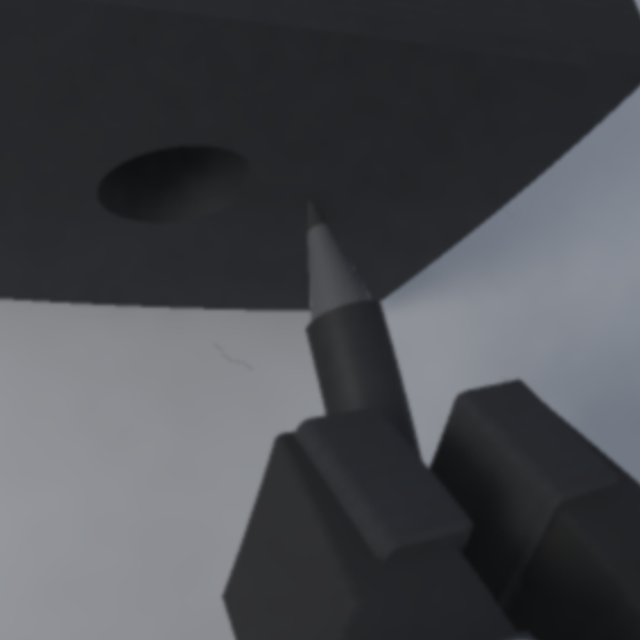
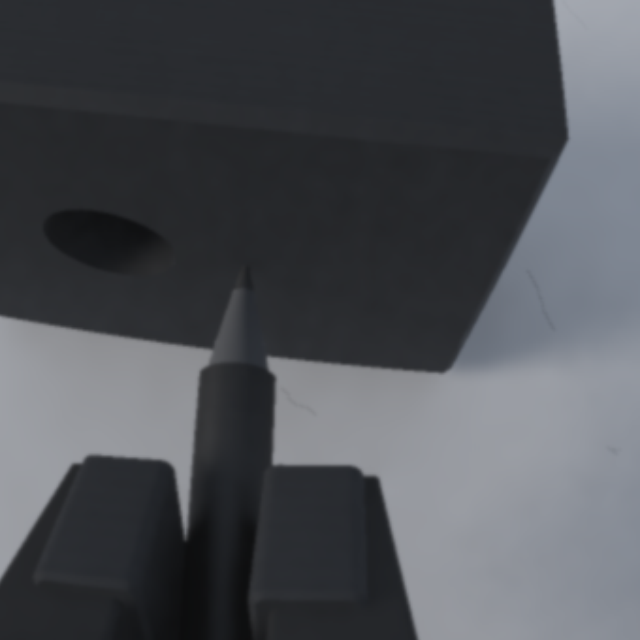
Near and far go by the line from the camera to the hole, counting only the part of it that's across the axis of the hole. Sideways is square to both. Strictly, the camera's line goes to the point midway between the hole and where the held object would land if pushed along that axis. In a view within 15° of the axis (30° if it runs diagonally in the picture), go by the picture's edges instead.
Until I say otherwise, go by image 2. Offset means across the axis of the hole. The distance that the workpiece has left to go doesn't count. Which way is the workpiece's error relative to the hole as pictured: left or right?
Right
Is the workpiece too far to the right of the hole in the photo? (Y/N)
Y
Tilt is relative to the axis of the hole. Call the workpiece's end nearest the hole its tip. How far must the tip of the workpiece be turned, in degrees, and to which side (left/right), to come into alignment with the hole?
4 degrees, right
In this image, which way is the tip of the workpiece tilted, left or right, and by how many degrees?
Left, 4 degrees
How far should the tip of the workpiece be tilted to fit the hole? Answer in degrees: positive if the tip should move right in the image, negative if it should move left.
+4°
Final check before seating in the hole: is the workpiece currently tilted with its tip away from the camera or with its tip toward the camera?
It is tilted with its tip 5° away from the camera.
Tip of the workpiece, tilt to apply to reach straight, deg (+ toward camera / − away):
5°
